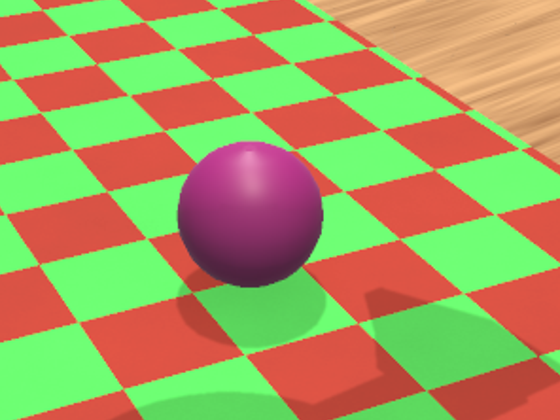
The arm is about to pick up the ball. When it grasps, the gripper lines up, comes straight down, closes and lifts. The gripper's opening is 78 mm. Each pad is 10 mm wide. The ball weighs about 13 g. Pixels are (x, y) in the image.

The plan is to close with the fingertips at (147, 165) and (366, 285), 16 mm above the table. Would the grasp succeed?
Yes.
